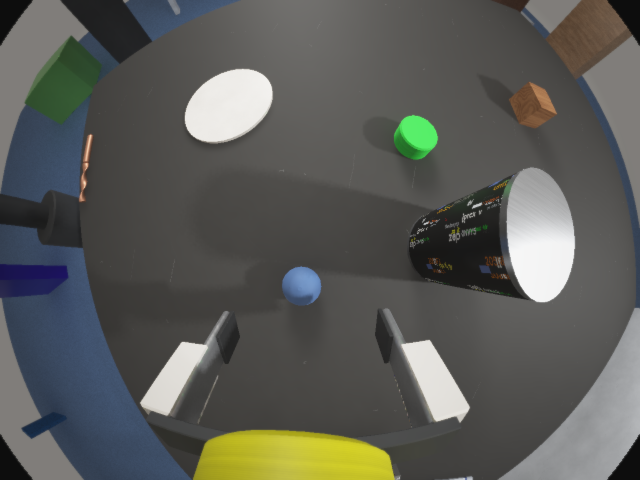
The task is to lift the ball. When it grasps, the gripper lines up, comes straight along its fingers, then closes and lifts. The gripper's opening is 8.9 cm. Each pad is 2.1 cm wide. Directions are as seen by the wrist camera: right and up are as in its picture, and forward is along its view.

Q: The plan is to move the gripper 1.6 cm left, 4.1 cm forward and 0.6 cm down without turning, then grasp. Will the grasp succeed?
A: No

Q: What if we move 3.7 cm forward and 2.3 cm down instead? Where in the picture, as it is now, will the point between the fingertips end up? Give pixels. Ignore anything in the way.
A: (308, 336)

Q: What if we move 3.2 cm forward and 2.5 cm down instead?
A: (308, 340)

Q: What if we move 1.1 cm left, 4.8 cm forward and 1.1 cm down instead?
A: (295, 317)

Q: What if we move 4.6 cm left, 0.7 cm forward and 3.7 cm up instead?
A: (235, 264)
